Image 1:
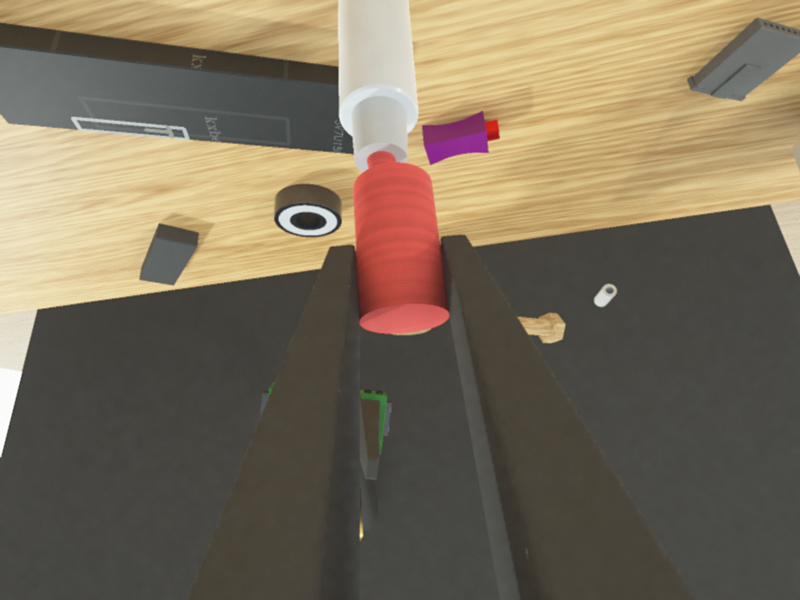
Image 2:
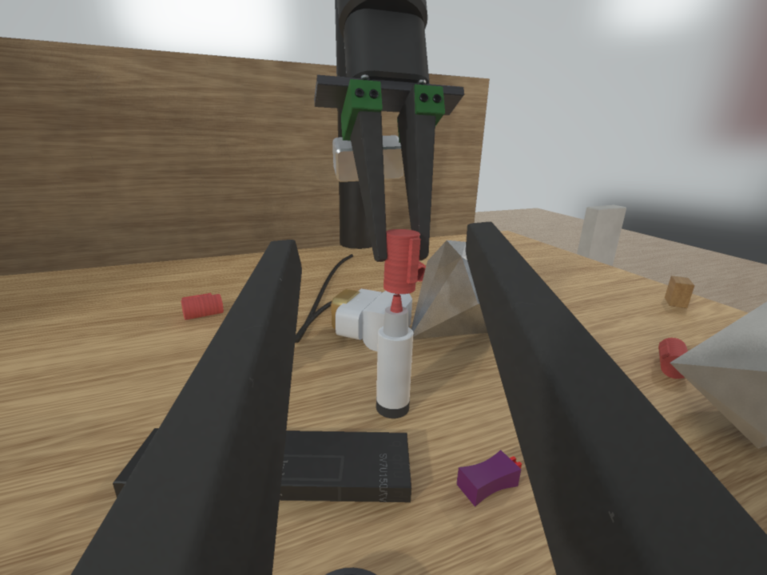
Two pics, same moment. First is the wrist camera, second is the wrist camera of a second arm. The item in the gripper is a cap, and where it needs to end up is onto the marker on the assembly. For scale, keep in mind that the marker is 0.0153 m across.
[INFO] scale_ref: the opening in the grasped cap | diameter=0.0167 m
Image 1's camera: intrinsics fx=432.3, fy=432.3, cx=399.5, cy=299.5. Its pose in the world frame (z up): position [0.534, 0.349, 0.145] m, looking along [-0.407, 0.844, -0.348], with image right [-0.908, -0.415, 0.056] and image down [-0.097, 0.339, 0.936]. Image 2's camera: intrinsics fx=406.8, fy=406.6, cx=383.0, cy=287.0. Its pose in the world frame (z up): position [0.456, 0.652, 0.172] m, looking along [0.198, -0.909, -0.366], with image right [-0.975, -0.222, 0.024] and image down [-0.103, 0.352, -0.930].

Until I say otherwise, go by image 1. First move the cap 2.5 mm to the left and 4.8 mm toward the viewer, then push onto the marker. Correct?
No. That move goes the wrong way. Shift the cap 2.5 mm to the left and 4.8 mm away from the viewer. Then guide it straight on.
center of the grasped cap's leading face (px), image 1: (392, 187)
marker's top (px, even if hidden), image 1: (382, 191)
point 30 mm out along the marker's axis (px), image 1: (388, 301)
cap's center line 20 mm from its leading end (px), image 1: (399, 261)
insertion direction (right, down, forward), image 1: [-0.06, -0.94, 0.35]
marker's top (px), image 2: (397, 295)
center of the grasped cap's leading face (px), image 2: (399, 288)
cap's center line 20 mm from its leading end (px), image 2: (401, 256)
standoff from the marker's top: 2.4 mm
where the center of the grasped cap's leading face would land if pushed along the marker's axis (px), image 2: (399, 292)
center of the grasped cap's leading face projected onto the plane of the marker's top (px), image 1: (392, 179)
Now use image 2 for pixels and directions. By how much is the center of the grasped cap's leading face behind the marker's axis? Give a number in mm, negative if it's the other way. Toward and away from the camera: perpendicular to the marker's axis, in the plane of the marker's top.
+5.3
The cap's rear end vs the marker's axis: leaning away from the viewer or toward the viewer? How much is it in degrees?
1 degree away
